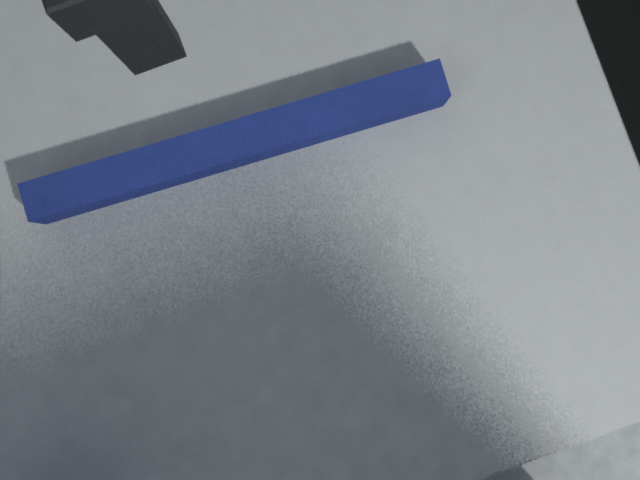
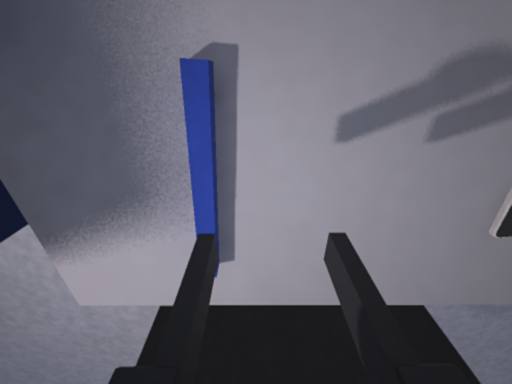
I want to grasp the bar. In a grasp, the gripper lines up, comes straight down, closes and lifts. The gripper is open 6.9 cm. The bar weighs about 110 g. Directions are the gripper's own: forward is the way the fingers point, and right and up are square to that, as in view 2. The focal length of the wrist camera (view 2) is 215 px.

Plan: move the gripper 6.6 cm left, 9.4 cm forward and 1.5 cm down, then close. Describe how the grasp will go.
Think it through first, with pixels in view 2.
Open fingertips: [168, 194] and [234, 194]
Their height above the table: 1.5 cm
Way in: clear.
The fingers overlap it by 0.8 cm from their tips.
Width at the pads: 2.2 cm
Once gripped, the pads press on it head-on.
Weight: about 110 g
Center of mass: [205, 191], 0.2 cm horizontally from the middle of where it's gripped
The pads can hold that.
Answer: It's held firmly, and lifts cleanly.
